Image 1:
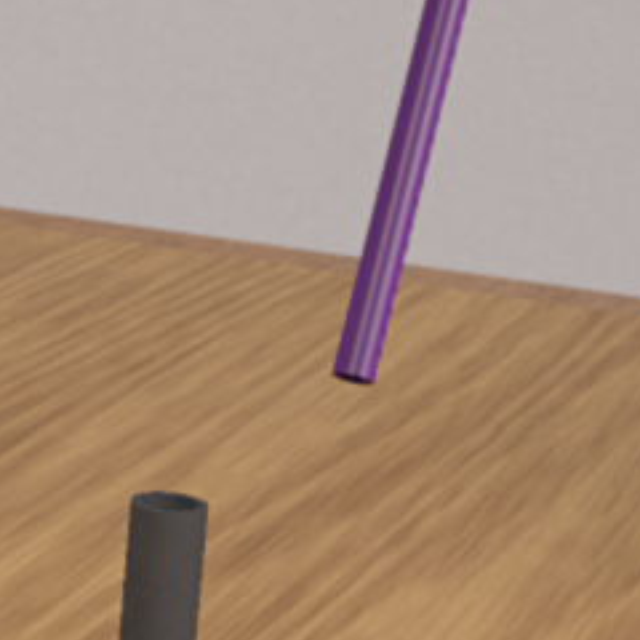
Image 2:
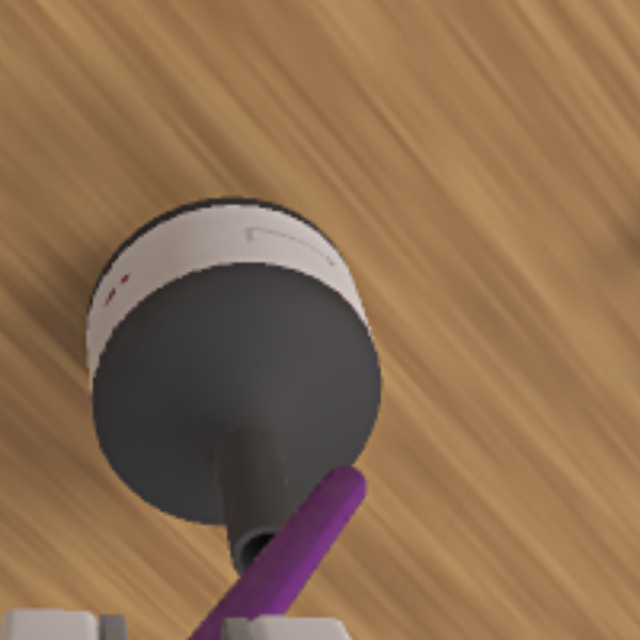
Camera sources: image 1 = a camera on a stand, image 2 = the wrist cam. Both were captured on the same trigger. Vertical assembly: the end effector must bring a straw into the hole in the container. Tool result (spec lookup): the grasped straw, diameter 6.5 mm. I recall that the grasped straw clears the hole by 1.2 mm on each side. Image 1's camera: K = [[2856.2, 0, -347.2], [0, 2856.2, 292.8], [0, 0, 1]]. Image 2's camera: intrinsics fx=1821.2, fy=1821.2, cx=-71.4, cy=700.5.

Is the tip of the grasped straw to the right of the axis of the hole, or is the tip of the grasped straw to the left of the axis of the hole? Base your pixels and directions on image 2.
right
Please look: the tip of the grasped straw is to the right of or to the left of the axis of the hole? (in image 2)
right
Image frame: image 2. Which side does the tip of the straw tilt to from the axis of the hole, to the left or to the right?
right
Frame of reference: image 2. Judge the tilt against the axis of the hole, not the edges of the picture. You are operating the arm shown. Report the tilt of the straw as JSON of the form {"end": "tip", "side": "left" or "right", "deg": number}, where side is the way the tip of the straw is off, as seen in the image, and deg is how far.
{"end": "tip", "side": "right", "deg": 10}
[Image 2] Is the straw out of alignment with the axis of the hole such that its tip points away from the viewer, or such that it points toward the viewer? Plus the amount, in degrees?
away, 26°
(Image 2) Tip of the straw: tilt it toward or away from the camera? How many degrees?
Toward, 26°
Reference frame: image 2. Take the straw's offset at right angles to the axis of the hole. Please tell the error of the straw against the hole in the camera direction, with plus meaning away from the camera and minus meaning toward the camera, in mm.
-22.3 mm
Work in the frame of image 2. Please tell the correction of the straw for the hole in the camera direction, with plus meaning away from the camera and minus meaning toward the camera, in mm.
+22.3 mm
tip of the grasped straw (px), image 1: (352,378)
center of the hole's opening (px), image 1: (169,502)
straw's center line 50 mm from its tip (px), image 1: (429,69)
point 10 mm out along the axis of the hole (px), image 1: (175,438)
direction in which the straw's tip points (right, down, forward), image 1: [-0.28, 0.94, -0.19]
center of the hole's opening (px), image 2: (267,555)
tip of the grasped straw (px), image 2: (344,487)
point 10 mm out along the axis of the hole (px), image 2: (274,591)
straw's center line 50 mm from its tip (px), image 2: (291,557)
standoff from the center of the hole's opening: 19.8 mm
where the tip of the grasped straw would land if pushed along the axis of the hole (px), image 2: (325,418)
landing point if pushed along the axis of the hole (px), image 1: (339,506)
